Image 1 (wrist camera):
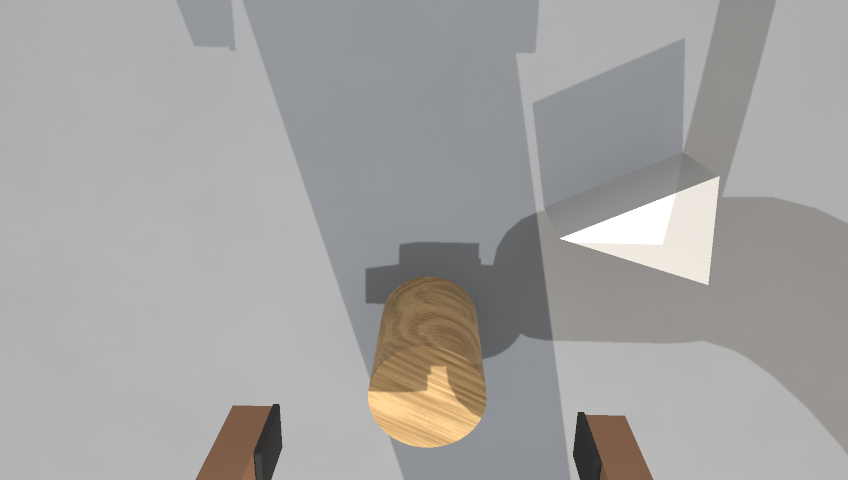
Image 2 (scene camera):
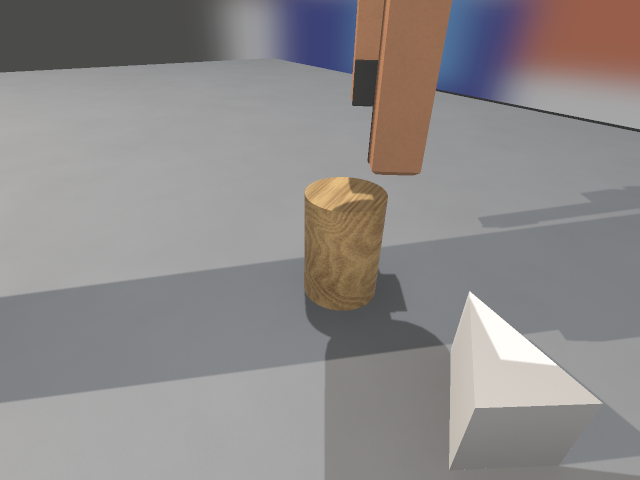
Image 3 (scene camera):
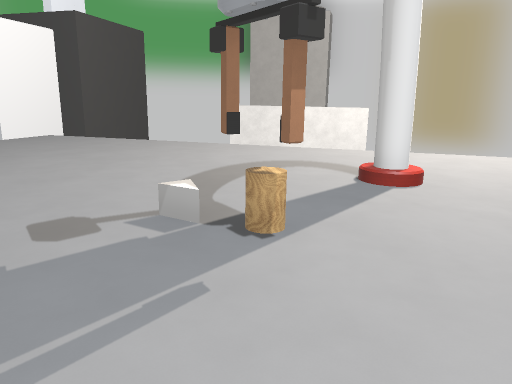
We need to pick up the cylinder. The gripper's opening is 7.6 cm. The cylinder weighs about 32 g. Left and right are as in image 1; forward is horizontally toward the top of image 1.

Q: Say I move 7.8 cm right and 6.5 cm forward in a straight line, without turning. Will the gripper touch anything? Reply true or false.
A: false
